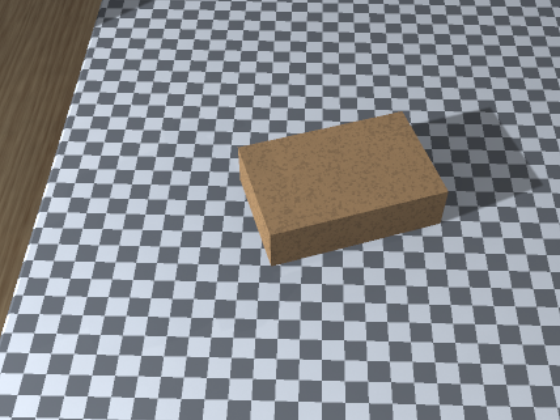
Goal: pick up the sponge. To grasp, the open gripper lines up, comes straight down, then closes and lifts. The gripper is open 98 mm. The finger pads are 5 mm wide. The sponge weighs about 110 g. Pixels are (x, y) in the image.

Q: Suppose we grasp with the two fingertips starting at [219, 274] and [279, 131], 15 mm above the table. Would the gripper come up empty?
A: Yes
